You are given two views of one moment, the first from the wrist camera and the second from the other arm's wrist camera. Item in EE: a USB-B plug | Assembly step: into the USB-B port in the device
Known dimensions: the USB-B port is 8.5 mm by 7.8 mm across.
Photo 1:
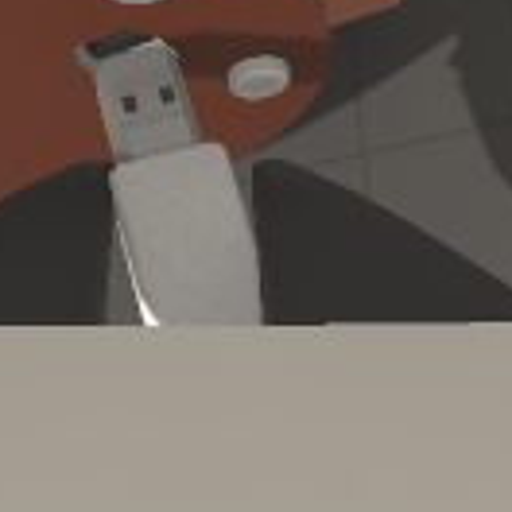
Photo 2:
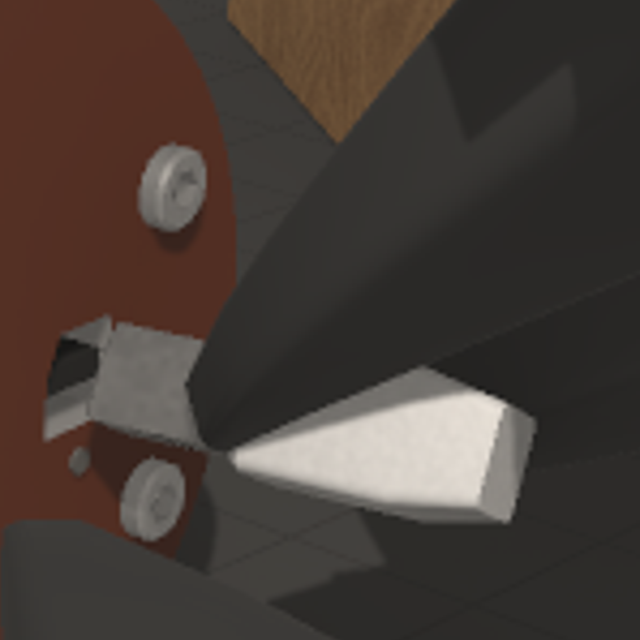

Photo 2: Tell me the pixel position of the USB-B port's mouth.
(82, 375)

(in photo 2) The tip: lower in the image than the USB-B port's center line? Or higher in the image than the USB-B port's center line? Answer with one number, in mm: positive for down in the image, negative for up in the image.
-0.6

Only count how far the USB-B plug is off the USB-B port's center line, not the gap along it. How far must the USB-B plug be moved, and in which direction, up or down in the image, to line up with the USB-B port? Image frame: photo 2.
0.6 mm down

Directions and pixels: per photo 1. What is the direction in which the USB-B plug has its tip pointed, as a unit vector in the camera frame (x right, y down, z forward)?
[-0.25, -0.86, 0.44]

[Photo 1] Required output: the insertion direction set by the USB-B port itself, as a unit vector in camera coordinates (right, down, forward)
[-0.11, -0.92, 0.38]

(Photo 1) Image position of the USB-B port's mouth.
(121, 53)

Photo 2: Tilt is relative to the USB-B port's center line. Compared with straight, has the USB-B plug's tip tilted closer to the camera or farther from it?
Closer to the camera.

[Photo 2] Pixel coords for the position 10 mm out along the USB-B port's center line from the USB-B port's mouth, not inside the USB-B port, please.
(195, 410)

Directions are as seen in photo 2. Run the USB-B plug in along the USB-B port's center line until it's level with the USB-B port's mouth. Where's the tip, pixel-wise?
(93, 369)

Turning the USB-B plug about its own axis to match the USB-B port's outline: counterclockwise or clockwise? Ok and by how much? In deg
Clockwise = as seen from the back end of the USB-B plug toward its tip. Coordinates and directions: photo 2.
Counterclockwise, 28°

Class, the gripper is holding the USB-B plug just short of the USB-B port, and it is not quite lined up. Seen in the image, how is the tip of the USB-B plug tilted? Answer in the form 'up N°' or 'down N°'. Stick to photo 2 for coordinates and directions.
down 4°

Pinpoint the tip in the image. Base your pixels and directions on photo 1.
(135, 69)

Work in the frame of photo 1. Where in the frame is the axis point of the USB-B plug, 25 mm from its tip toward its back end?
(204, 303)

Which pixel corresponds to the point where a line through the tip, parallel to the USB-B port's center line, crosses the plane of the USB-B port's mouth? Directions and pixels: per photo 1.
(133, 49)

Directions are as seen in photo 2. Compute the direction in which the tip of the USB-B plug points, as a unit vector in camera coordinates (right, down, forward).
[-0.84, -0.23, 0.49]

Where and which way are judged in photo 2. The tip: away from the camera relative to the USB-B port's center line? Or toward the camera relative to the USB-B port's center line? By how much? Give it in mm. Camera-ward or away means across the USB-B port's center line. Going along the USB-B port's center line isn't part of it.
Away, 1.2 mm

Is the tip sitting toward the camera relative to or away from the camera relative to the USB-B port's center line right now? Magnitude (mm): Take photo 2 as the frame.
Away, 1.2 mm

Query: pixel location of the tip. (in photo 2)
(117, 377)
